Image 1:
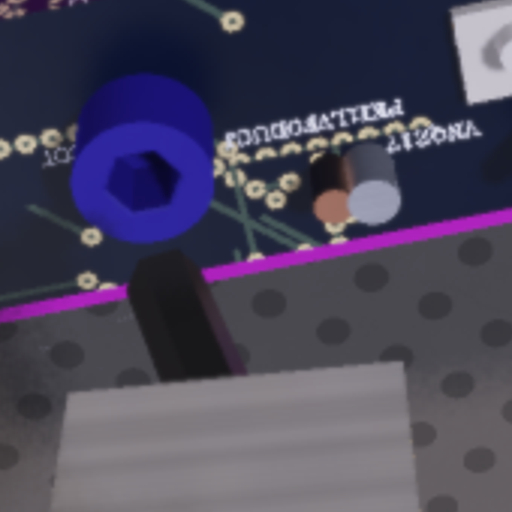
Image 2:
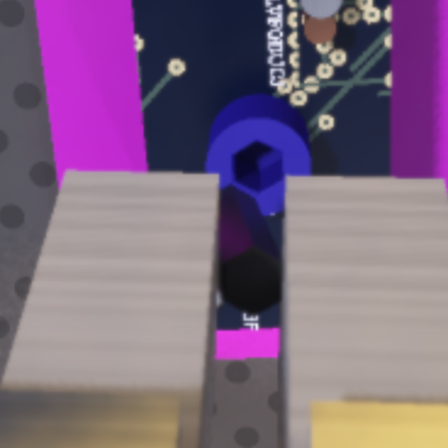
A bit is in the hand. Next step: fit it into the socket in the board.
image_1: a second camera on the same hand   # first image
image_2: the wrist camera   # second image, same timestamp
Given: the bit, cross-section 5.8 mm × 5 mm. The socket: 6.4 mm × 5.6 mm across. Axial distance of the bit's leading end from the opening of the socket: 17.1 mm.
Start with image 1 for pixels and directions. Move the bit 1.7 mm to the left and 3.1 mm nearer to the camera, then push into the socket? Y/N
No. That move goes the wrong way. Tilt the bit's back end 15 degrees to the left, pivoting on its tip. Roll it 5 degrees anticlockwise, as seen from its back end. Move the bit 1.7 mm to the left and 3.1 mm further from the camera. Then push it straight in.
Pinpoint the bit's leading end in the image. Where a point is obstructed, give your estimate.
(161, 276)
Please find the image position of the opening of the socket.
(143, 183)
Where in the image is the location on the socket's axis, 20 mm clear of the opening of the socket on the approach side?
(137, 335)
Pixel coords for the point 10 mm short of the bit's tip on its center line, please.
(198, 365)
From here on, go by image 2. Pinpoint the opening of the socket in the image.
(258, 167)
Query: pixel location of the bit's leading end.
(229, 211)
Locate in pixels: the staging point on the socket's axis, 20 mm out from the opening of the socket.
(255, 243)
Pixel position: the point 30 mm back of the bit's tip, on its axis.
(249, 271)
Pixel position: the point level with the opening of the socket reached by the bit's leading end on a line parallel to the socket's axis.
(234, 149)
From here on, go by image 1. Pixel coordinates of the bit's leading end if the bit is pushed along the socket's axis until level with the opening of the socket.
(163, 152)
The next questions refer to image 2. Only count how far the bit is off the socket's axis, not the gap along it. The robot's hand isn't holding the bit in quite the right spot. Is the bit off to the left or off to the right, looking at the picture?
It's off to the left.
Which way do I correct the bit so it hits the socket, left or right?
right
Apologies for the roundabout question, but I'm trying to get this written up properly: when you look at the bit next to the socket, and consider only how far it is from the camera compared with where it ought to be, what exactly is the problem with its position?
It's too close to the camera
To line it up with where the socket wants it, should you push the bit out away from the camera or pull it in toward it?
Push out
